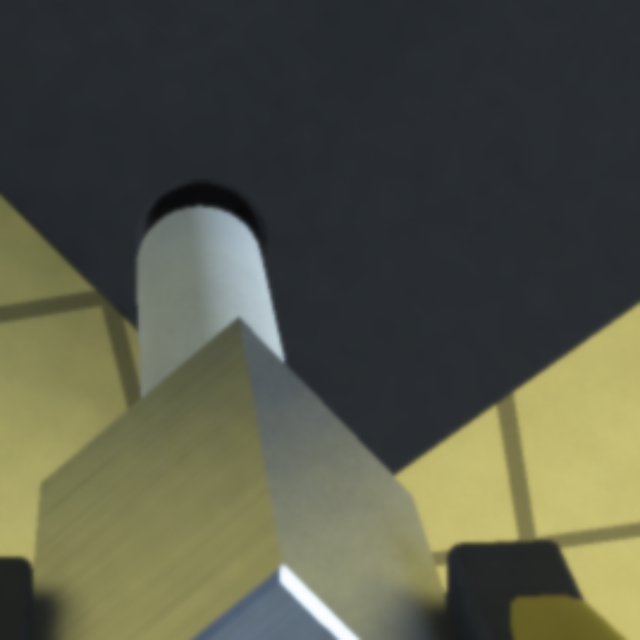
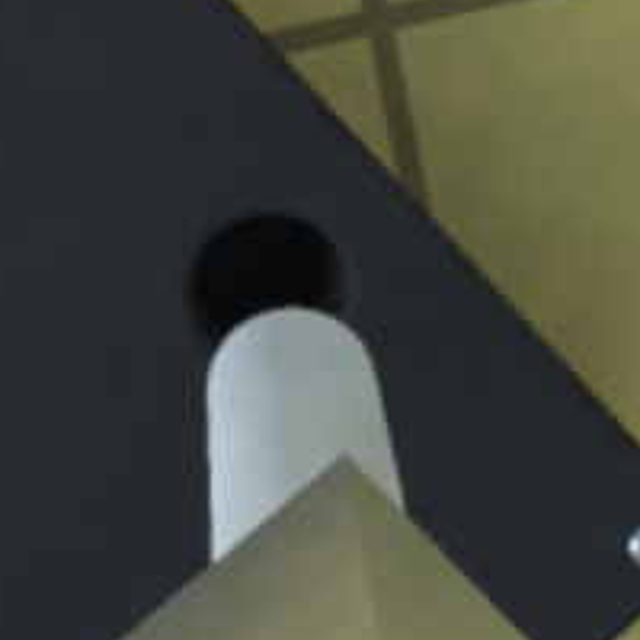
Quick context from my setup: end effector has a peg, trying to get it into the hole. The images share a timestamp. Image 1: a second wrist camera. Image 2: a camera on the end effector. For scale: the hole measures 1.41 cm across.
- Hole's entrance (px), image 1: [201, 238]
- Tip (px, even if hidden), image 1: [198, 260]
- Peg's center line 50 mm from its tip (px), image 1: [224, 468]
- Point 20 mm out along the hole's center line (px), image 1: [196, 319]
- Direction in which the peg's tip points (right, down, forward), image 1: [-0.02, -0.28, 0.96]
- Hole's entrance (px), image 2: [271, 292]
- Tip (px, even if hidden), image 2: [290, 381]
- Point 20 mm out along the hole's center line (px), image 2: [298, 343]
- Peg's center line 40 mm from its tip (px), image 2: [317, 589]
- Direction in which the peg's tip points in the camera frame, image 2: [-0.02, -0.28, 0.96]
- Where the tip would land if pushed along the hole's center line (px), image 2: [271, 341]
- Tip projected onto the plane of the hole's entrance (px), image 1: [201, 205]
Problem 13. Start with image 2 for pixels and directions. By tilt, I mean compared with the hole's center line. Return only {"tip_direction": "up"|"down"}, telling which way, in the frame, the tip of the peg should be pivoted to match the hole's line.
{"tip_direction": "down"}
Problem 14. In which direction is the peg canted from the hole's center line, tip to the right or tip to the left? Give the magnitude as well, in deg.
Right, 4 degrees
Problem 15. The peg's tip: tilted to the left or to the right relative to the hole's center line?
Right
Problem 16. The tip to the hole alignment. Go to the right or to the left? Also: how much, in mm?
0 mm
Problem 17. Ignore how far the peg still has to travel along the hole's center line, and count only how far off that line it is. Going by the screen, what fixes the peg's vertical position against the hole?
Bring it higher
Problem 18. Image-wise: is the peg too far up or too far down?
Too far down
